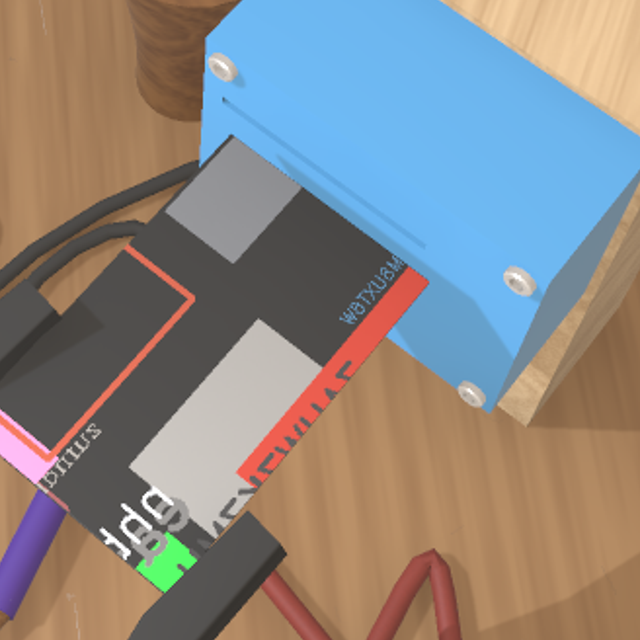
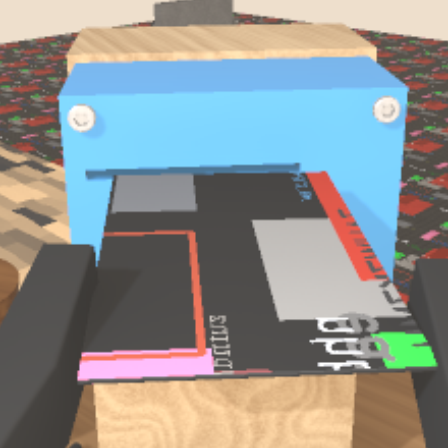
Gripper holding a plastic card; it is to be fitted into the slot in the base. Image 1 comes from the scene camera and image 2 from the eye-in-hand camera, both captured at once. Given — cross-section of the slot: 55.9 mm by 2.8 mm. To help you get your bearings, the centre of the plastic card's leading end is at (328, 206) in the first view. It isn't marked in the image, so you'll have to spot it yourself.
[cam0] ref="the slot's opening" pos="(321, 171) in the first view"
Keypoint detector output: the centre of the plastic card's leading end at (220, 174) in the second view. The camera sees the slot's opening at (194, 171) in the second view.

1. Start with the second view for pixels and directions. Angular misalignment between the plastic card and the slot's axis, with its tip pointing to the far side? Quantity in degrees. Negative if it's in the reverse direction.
0
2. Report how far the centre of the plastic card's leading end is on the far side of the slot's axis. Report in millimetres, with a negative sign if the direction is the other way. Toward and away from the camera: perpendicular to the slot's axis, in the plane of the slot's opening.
-0.3
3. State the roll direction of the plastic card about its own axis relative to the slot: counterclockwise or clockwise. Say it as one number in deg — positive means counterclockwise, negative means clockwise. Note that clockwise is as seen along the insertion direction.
-1
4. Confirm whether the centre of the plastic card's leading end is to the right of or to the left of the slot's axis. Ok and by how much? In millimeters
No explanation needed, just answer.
right, 6.7 mm
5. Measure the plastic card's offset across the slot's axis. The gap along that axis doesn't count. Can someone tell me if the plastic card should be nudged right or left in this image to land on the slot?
It should be nudged left.
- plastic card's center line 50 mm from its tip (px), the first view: (179, 375)
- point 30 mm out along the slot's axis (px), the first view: (235, 268)
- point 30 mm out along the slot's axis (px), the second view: (199, 217)
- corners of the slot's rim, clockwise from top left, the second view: (85, 170), (300, 163), (300, 173), (86, 180)
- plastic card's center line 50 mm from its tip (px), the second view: (239, 264)
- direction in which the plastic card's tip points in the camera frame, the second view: [-0.08, -0.36, 0.93]
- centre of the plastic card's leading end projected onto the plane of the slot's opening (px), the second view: (219, 166)
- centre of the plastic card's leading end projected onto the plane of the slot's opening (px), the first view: (346, 186)
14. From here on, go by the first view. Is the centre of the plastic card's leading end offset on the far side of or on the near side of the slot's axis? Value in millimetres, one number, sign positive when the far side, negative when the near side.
-2.7
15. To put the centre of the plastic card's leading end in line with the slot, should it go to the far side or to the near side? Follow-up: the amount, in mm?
far side, 2.7 mm
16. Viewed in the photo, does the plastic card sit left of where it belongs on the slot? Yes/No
No
